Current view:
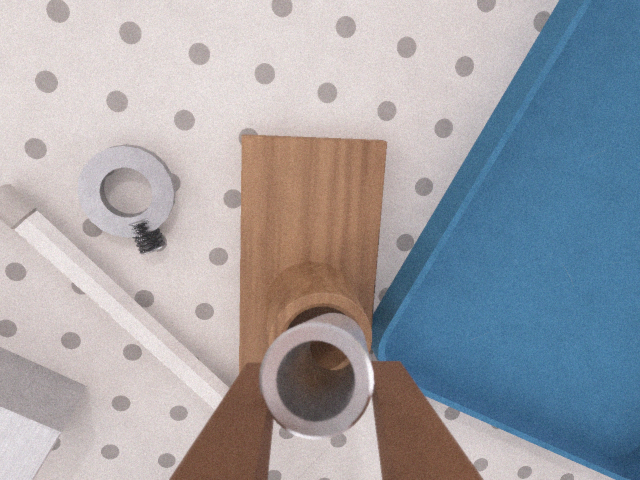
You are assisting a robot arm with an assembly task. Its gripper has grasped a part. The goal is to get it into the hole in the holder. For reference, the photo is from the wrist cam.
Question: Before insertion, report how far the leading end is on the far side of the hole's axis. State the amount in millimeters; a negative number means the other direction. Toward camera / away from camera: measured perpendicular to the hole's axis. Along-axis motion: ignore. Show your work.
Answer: Leading end at x=333, y=346, hole at x=321, y=341
Gap along the axis ≈ 9.3 mm
Pushed straight in, it lands at x=328, y=332
Its miss has a component of 6.3 px nearer to the camera
Scale that way ≈ 2.84 px/mm
Offset = 6.3 / 2.84 = 2.2 mm
Answer: -2.2
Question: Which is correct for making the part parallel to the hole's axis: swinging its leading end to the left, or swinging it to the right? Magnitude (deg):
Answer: 4° left
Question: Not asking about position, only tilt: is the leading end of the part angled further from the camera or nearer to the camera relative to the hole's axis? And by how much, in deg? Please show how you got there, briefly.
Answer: Leading end at x=333, y=346
50 mm back along its center line: x=322, y=367
If it were straight, that would be at x=369, y=455
The difference has a component of 84.7 px nearer to the camera
At about 4.08 px/mm, that's 84.7 / 4.08 = 20.8 mm
Its tail end leans asin(20.8 / 50) = 25° that way, so its leading end points further from the camera
Answer: 25° further
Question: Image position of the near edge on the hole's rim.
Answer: x=311, y=310
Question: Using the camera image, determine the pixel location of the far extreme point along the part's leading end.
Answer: x=342, y=379
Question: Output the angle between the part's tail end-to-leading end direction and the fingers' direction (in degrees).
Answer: 25
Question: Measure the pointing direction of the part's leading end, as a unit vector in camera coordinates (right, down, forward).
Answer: [0.07, 0.11, 0.99]
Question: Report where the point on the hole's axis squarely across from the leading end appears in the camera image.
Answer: x=325, y=355
